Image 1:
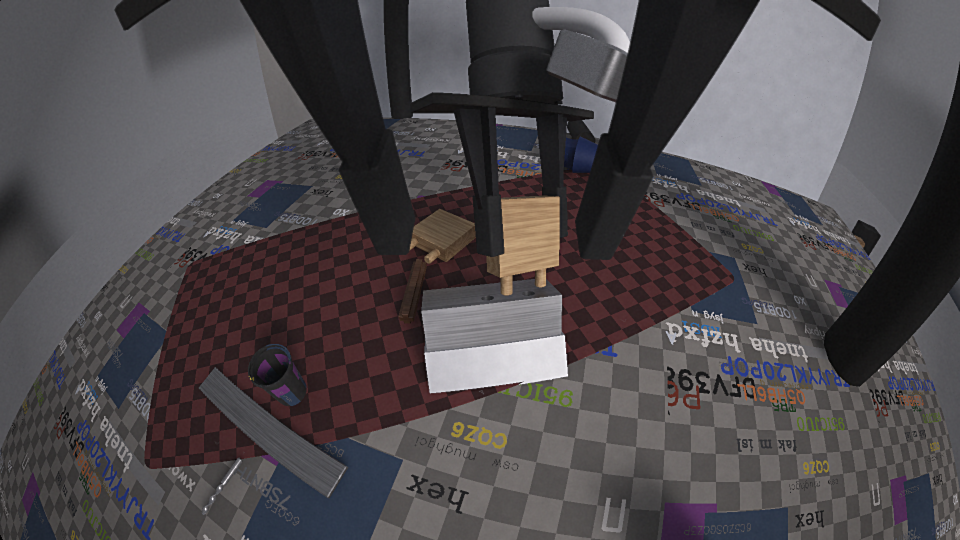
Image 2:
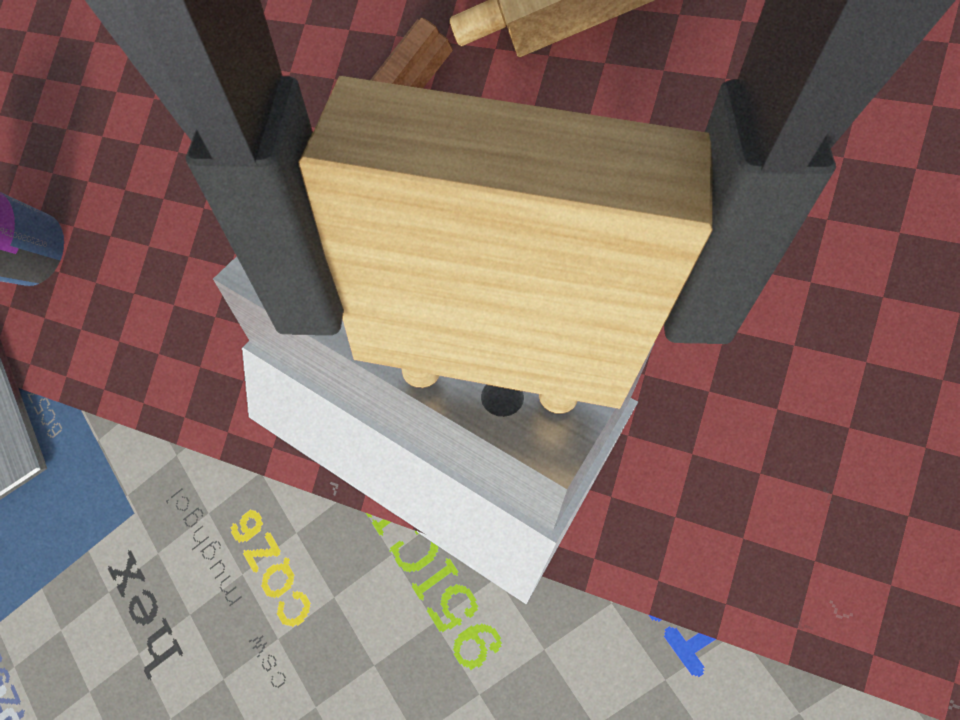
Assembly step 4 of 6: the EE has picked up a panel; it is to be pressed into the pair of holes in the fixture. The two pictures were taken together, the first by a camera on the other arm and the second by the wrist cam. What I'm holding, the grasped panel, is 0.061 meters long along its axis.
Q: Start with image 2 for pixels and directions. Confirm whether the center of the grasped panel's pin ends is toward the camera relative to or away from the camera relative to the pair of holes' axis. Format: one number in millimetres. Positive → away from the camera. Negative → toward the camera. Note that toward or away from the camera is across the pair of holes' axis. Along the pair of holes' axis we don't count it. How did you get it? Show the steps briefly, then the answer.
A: Image 2: leading end at (489, 384), pair of holes at (446, 365)
Image 1: leading end at (524, 289), pair of holes at (508, 295)
Let g be the gap along the axis, d the offset away from image 2's camera, and s the offset to the right in image 2
s ≈ 8.6 mm
In image 2 it looks -4.6 mm out along the axis: 0.5 g + 0.87 d - 0.06 s = -4.6
In image 1 it looks 3.5 mm out along the axis: 0.93 g + 0.25 d + 0.26 s = 3.5
Solving: g = 3.1 mm, d = -6.5 mm
Answer: -6.5

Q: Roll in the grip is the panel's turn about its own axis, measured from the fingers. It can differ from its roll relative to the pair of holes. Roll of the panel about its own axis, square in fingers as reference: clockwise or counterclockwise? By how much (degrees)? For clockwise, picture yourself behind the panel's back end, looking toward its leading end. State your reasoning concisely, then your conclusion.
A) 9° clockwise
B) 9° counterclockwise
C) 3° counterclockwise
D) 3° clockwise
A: Across its leading end, its midline runs from (403, 368) to (576, 400)
Square in the fingers, that would run from (401, 379) to (577, 388)
So it's rolled about 9° clockwise
Answer: A

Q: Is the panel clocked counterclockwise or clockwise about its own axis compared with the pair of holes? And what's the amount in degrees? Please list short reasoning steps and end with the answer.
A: Across its leading end, its midline runs from (403, 368) to (576, 400)
Matched to the pair of holes, that would run from (417, 342) to (566, 429)
So it's rolled about 22° counterclockwise
Answer: Counterclockwise, 22°

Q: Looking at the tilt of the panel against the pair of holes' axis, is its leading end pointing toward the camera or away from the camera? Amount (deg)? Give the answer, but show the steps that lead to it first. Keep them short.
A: Leading end at (489, 384)
50 mm back along its center line: (506, 207)
If it were straight, that would be at (492, 205)
The difference has a component of 2.7 px toward the camera
At about 5.67 px/mm, that's 2.7 / 5.67 = 0.5 mm
Its back end leans asin(0.5 / 50) = 1° that way, so its leading end points away from the camera
Answer: Away, 1°

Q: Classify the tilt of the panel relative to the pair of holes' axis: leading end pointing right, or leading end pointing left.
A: Left

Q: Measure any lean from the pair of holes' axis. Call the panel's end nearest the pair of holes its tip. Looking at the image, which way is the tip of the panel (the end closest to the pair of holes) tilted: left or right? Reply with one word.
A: left
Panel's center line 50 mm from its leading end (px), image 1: (523, 214)
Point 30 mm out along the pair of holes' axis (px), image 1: (506, 251)
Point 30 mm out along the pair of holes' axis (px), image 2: (437, 276)
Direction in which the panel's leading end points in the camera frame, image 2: [-0.03, 0.50, 0.87]
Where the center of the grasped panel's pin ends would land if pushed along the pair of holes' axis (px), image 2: (489, 391)
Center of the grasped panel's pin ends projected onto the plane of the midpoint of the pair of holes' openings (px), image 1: (524, 294)

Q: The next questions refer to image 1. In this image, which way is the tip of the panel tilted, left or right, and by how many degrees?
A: Left, 2 degrees

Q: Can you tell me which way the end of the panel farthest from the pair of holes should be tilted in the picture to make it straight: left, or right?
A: Left

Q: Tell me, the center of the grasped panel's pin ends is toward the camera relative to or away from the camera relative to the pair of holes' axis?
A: Away

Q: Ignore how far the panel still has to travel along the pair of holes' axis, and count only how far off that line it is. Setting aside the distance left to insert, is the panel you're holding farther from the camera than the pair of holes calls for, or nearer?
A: Farther

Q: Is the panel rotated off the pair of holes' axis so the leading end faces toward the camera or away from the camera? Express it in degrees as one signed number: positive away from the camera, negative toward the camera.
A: -1
